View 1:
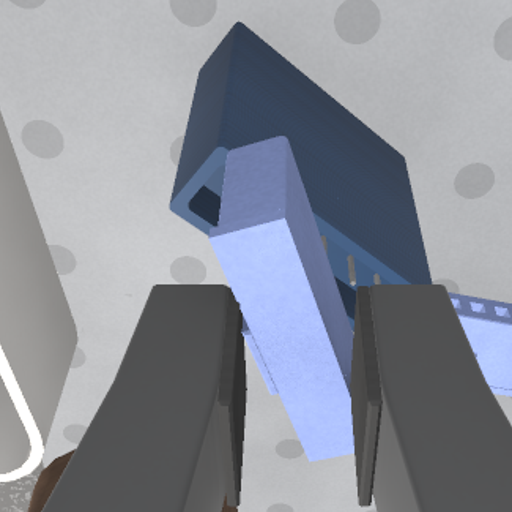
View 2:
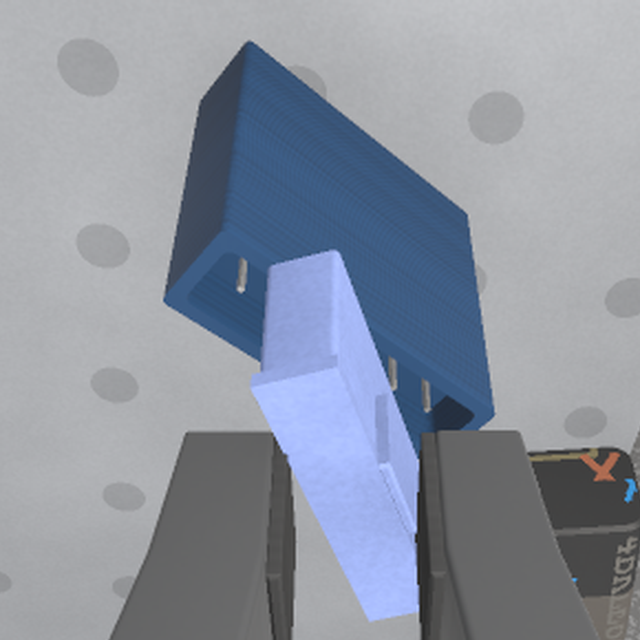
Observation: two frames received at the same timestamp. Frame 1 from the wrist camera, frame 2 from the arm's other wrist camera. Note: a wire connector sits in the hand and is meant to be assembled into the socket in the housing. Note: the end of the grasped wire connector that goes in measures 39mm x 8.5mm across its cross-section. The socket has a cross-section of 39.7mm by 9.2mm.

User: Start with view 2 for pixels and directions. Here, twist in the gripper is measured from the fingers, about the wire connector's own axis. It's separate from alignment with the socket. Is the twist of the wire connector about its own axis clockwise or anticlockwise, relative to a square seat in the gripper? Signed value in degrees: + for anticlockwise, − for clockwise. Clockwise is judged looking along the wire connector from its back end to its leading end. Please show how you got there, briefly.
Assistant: Across its leading end, its midline runs from (321, 391) to (386, 376)
Square in the fingers, that would run from (320, 383) to (388, 383)
So it's rolled about 17° anticlockwise
=> 17
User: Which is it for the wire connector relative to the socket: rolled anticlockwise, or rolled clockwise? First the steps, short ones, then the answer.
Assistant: Across its leading end, its midline runs from (321, 391) to (386, 376)
Matched to the socket, that would run from (332, 403) to (376, 363)
So it's rolled about 33° clockwise
=> Clockwise
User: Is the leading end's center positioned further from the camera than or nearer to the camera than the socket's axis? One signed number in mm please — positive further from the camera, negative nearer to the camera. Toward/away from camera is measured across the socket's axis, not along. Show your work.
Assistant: View 2: leading end at (354, 383), socket at (339, 361)
View 1: leading end at (298, 258), socket at (310, 258)
Let g be the gap along the axis, d the offset away from view 2's camera, and s the offset to the right in view 2
s ≈ 1.8 mm
In view 2 it looks 2.8 mm out along the axis: 0.63 g + 0.77 d - 0.01 s = 2.8
In view 1 it looks -0.2 mm out along the axis: 0.58 g - 0.81 d - 0.04 s = -0.2
Solving: g = 2.3 mm, d = 1.8 mm
=> 1.8
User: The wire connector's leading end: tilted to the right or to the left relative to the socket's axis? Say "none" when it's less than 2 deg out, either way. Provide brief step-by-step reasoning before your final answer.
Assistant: Leading end at (354, 383)
20 mm back along its center line: (355, 499)
If it were straight, that would be at (355, 499)
The difference has a component of 0.0 px to the left
At about 8.87 px/mm, that's 0.0 / 8.87 = 0.0 mm
Its back end leans asin(0.0 / 20) = 0° that way
=> none
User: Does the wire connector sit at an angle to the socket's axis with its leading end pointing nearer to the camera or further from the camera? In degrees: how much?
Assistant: 0 deg
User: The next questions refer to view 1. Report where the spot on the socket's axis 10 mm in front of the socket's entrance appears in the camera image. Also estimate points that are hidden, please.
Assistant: (311, 299)
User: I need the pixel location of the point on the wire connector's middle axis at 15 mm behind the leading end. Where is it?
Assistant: (298, 323)
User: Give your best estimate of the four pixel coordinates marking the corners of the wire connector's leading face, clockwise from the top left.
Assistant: (225, 150), (286, 133), (357, 345), (307, 357)
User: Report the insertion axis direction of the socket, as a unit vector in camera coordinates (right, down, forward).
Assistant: [0.00, -0.67, 0.74]
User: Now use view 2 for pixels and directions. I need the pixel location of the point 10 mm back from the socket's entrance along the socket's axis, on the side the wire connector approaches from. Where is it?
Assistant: (339, 414)
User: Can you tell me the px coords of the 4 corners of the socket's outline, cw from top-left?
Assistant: (227, 248), (478, 415), (431, 453), (182, 299)
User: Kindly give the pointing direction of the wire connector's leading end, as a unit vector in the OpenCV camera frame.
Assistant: [-0.06, -0.75, 0.66]
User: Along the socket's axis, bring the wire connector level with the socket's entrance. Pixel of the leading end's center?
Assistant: (354, 371)
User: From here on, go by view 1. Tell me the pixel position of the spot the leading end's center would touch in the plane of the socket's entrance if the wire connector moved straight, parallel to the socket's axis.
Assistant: (298, 249)
